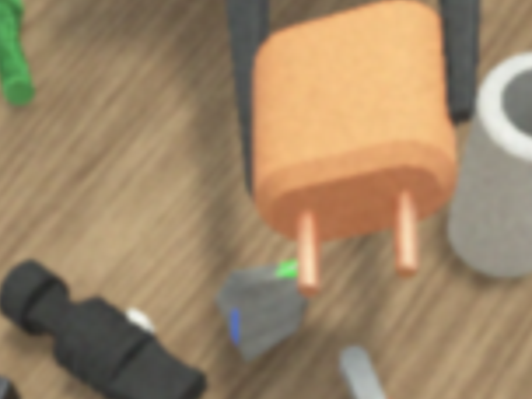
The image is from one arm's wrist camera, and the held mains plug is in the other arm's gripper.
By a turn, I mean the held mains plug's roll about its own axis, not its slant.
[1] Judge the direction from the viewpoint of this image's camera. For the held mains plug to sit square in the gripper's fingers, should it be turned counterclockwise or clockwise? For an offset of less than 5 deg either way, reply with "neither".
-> counterclockwise
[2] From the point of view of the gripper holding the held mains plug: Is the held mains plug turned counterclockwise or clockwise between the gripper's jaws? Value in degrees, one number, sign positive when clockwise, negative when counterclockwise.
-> -12
